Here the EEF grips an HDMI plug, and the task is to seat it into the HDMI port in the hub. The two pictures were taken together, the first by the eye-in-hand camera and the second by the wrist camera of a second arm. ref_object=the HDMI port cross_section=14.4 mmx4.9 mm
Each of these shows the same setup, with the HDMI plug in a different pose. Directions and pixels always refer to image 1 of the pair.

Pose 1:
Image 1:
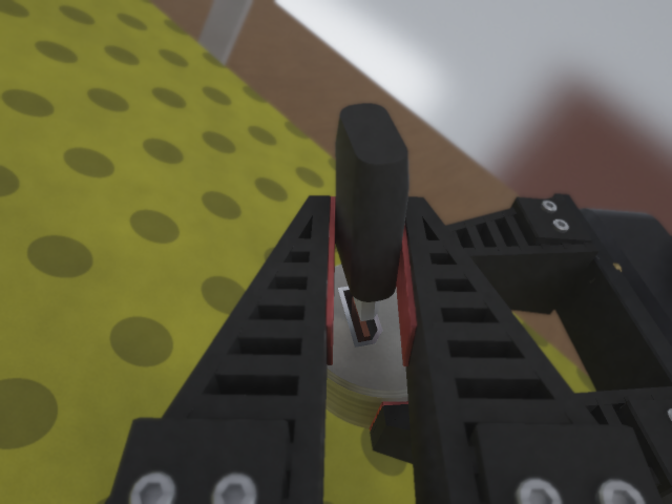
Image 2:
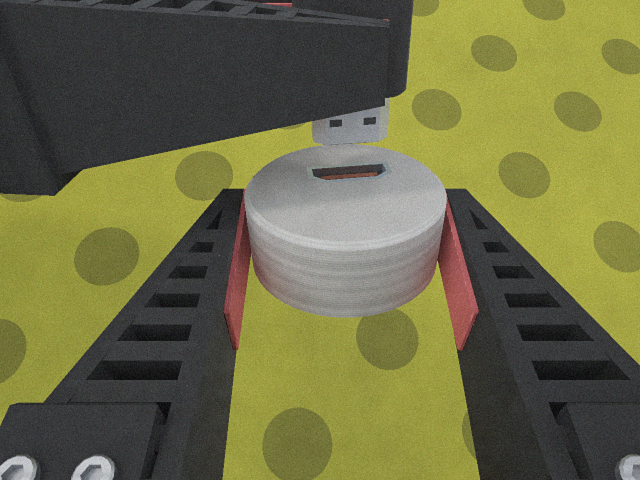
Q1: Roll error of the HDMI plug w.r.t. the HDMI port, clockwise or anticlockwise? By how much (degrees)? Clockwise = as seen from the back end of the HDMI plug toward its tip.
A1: 0.0 degrees
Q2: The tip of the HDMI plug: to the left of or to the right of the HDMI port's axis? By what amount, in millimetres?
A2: 0.1 mm right
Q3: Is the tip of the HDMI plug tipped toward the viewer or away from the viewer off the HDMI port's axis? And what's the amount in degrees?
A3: 0.1 degrees away
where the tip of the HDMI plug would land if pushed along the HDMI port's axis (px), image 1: [361, 313]

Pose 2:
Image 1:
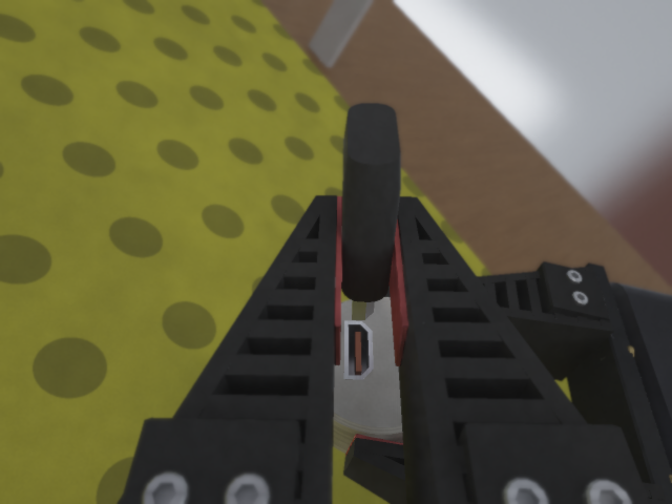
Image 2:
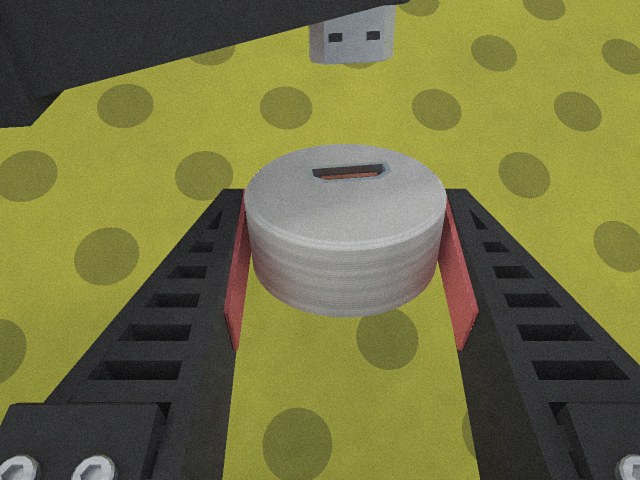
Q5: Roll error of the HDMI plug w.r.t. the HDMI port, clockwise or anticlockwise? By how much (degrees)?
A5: 0.0 degrees
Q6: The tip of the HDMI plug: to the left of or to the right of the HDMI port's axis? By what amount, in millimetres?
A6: 0.0 mm
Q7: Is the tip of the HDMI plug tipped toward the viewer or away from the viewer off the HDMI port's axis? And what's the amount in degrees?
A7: 0.0 degrees
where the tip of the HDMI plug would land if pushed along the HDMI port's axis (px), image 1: [358, 349]

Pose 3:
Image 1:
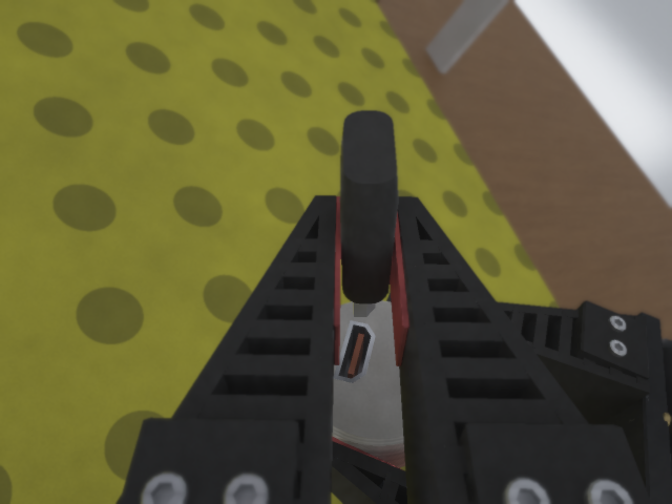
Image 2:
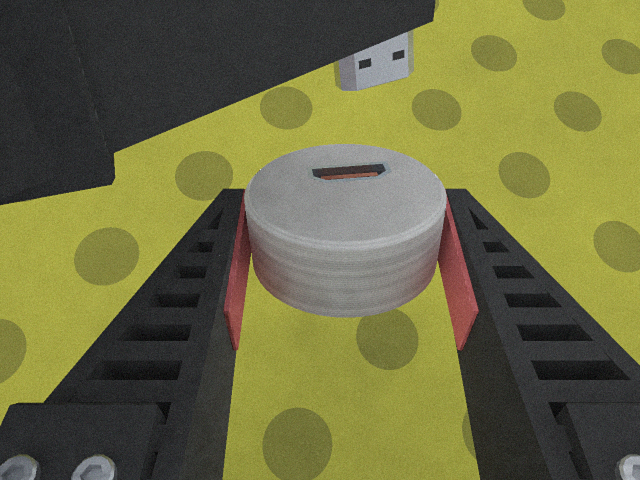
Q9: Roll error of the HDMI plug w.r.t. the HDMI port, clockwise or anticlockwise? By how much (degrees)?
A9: 13.9 degrees anticlockwise
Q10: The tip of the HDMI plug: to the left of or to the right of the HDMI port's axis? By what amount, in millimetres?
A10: 0.7 mm right
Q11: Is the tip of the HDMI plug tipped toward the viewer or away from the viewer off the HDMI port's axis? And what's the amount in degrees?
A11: 6.1 degrees away
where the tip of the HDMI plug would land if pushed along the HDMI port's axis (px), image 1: [360, 335]
